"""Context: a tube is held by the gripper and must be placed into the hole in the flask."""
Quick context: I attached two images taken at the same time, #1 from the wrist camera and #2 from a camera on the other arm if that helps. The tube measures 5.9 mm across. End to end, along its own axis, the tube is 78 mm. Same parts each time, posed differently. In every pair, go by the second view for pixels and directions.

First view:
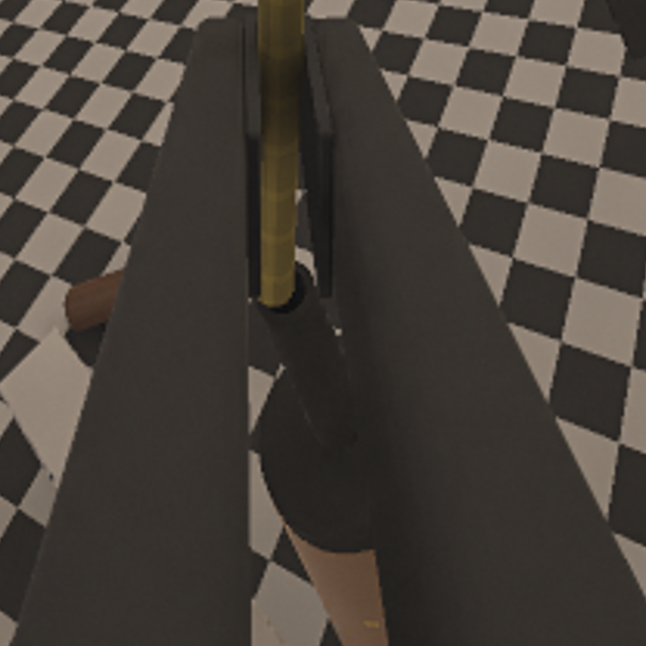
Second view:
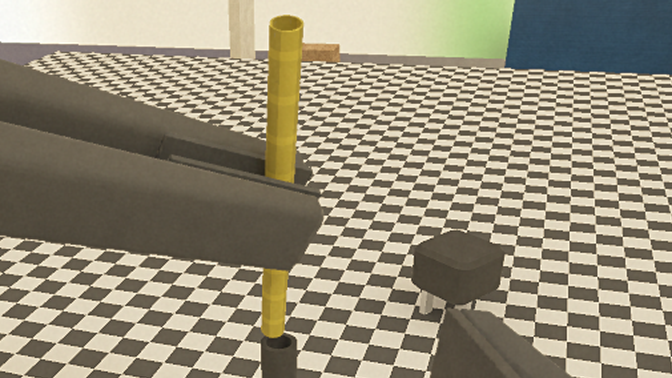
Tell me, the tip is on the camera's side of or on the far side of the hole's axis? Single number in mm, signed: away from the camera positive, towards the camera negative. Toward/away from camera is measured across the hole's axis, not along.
0.5
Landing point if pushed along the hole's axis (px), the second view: (273, 341)

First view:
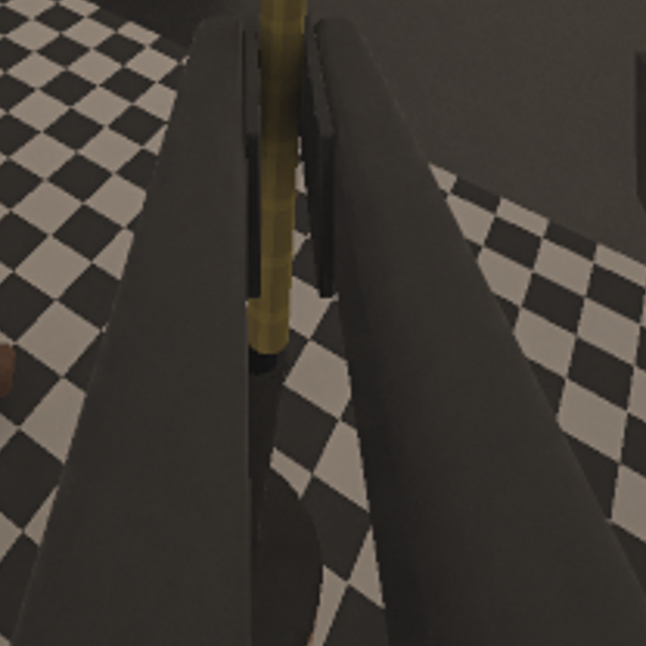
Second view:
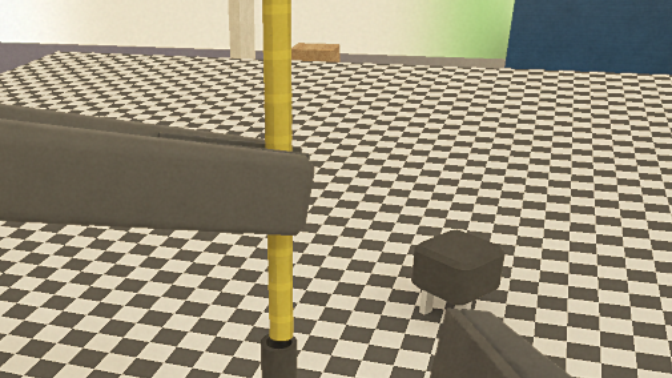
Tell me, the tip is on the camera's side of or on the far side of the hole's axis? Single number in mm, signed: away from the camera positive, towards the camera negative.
-1.4
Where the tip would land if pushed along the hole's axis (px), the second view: (281, 344)
